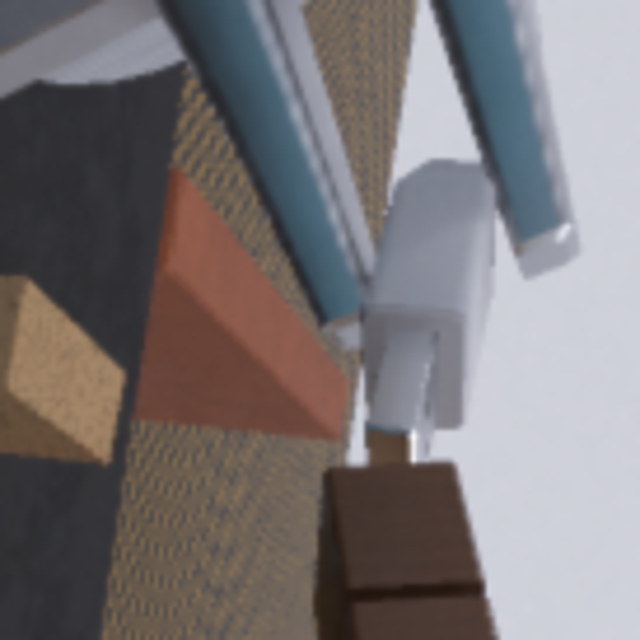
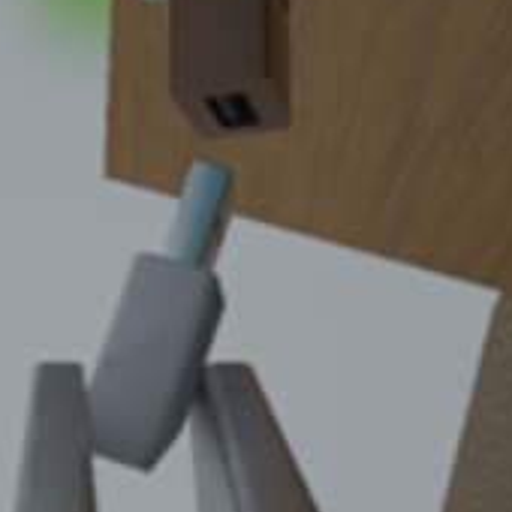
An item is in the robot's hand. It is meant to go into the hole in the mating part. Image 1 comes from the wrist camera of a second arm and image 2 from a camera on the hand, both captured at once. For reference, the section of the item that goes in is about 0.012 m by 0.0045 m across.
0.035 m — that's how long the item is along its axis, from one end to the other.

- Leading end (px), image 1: [390, 473]
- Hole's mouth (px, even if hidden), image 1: [381, 541]
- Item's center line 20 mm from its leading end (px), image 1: [428, 312]
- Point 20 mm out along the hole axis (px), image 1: [351, 386]
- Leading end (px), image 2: [216, 181]
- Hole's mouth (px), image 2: [233, 112]
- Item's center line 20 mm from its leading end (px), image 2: [161, 340]
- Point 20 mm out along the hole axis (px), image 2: [235, 281]
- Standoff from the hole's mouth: 8.0 mm
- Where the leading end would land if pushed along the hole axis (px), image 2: [216, 114]
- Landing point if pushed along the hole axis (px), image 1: [404, 539]
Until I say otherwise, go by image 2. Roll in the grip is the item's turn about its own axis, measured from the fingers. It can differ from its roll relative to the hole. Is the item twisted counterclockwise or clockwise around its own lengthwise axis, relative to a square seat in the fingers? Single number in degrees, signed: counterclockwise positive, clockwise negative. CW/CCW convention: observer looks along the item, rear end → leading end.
18
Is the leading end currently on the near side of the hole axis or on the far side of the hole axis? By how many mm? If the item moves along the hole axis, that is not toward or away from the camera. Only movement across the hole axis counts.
0.3 mm to the far side
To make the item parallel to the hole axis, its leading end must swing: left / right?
Left
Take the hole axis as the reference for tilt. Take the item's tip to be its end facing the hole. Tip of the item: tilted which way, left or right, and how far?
19° to the right
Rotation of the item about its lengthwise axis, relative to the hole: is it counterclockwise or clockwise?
Clockwise
